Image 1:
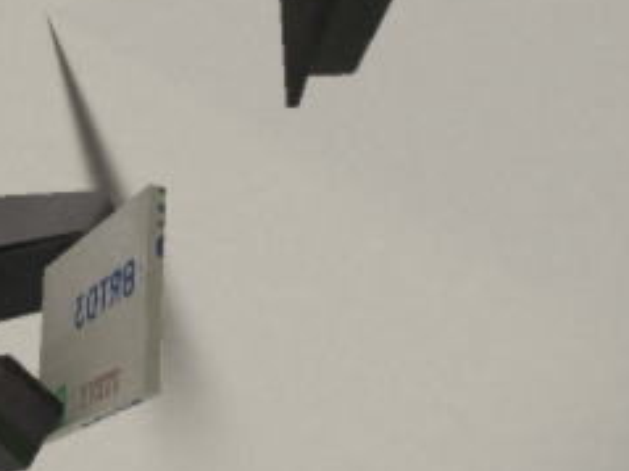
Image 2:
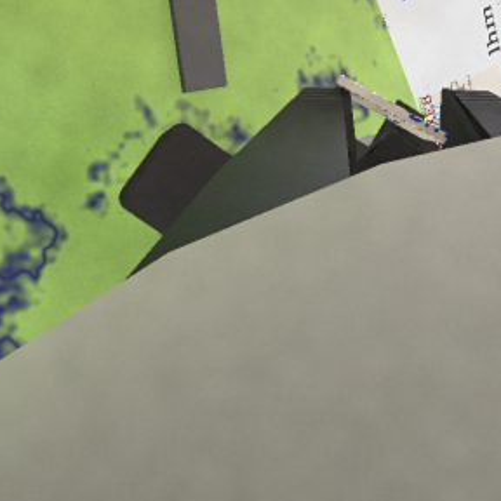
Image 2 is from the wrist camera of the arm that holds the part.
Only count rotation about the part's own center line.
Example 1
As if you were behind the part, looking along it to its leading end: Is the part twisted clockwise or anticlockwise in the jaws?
clockwise
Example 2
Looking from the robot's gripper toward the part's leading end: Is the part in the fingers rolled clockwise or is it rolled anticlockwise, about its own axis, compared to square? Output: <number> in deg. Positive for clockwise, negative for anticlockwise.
28
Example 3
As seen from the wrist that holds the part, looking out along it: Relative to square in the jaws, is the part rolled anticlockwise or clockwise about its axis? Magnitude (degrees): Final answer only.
28° clockwise
